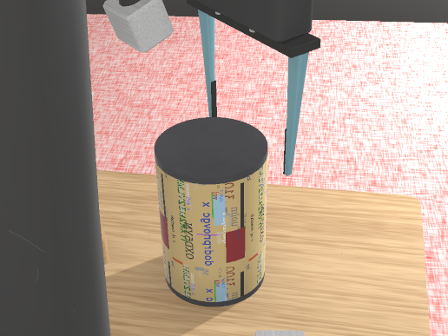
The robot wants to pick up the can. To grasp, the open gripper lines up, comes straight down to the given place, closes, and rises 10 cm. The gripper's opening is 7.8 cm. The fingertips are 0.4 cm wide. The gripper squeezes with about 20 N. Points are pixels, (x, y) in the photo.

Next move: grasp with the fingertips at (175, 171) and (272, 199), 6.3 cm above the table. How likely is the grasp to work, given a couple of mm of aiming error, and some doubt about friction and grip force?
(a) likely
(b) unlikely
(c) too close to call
c
